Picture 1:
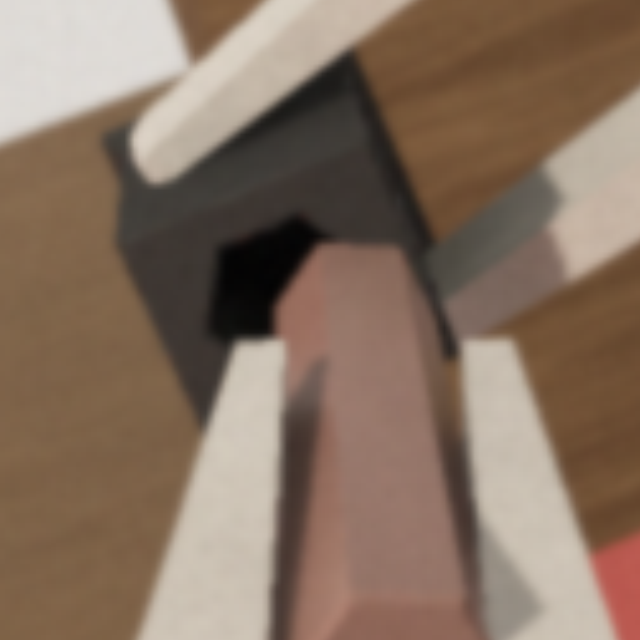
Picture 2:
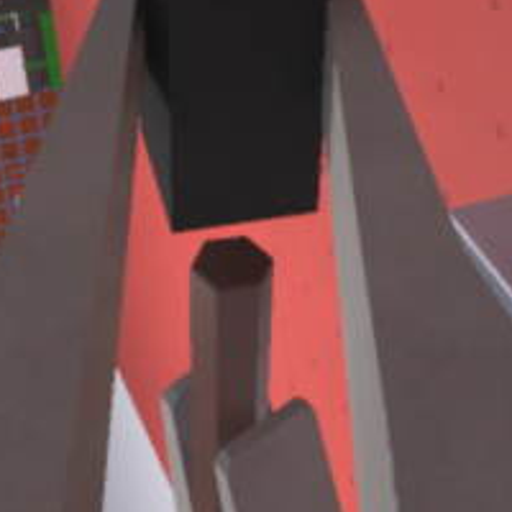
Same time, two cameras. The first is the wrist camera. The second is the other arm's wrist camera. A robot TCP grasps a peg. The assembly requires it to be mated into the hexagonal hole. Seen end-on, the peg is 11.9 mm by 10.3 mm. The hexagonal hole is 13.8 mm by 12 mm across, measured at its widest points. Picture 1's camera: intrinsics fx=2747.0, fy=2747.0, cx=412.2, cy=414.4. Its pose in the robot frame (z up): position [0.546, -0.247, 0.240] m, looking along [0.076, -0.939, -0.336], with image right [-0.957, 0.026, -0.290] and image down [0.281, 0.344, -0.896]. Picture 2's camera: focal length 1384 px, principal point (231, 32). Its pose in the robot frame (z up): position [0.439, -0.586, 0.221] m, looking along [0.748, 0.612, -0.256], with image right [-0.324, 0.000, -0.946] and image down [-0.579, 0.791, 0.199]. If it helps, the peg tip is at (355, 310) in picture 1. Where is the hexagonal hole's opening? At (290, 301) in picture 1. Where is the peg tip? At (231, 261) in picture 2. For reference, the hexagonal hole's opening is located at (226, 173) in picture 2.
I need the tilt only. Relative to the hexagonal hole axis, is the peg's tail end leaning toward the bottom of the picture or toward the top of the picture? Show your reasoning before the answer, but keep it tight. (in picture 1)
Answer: Leading end at (355, 310)
50 mm back along its center line: (383, 549)
If it were straight, that would be at (409, 527)
The difference has a component of 21.4 px toward the bottom of the picture
At about 16.26 px/mm, that's 21.4 / 16.26 = 1.3 mm
Its tail end leans asin(1.3 / 50) = 1° that way, so its leading end points toward the top of the picture
Final answer: down

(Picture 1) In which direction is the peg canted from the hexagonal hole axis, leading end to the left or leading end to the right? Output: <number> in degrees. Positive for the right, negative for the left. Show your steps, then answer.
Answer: Leading end at (355, 310)
50 mm back along its center line: (383, 549)
If it were straight, that would be at (409, 527)
The difference has a component of 25.3 px to the left
At about 17.18 px/mm, that's 25.3 / 17.18 = 1.5 mm
Its tail end leans asin(1.5 / 50) = 2° that way, so its leading end points to the right
Final answer: 2

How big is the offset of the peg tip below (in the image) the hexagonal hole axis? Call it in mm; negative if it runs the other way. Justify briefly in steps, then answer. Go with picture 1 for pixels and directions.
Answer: Leading end at (355, 310), hexagonal hole at (290, 301)
Gap along the axis ≈ 11.5 mm
Pushed straight in, it lands at (346, 273)
Its miss has a component of 26.5 px toward the top of the picture
Scale that way ≈ 12.22 px/mm
Offset = 26.5 / 12.22 = 2.2 mm
Final answer: -2.2

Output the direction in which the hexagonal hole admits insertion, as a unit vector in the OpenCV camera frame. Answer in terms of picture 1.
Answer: [-0.08, -0.29, 0.95]

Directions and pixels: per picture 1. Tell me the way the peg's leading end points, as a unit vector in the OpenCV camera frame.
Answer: [-0.05, -0.31, 0.95]

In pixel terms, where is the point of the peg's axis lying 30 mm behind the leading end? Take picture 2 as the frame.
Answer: (229, 404)

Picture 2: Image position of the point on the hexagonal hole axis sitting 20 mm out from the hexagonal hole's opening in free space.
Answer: (225, 282)

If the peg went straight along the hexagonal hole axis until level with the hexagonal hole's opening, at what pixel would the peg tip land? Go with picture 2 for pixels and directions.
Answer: (233, 196)

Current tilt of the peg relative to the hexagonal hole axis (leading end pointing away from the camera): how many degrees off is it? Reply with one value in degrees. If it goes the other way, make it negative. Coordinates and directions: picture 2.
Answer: -2

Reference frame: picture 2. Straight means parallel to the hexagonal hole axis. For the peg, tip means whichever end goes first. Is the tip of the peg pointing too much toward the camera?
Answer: Yes
